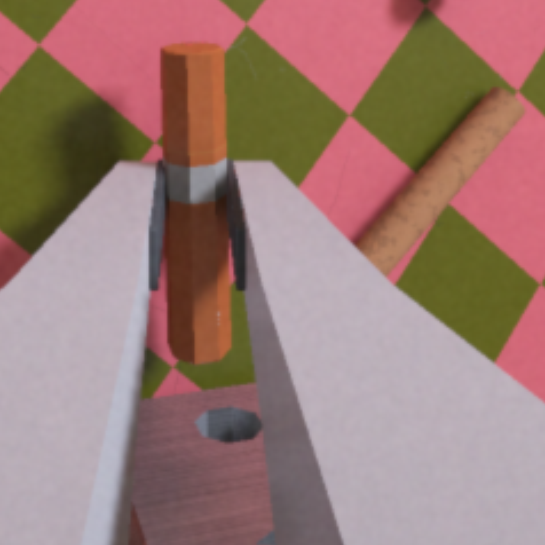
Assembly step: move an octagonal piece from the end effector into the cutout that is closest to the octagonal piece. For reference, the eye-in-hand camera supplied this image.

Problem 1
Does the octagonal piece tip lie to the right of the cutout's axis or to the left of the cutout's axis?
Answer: left

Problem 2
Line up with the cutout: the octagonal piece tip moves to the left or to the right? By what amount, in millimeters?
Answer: 5.2 mm right

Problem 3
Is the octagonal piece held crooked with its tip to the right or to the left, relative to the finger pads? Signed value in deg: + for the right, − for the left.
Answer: 1

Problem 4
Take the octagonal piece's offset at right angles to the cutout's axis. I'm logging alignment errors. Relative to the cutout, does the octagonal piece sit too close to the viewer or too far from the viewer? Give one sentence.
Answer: It sits too far from the viewer.

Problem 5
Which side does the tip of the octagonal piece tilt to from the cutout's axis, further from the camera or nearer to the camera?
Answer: further

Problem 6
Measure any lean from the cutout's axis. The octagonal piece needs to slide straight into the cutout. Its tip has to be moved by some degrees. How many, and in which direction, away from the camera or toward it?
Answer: 7 degrees, toward the camera.
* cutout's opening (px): [229, 424]
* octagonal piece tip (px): [199, 347]
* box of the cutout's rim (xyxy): [195, 407, 263, 442]
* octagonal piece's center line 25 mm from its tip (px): [195, 207]
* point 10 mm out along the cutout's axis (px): [228, 363]
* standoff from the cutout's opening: 12.0 mm
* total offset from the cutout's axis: 5.3 mm
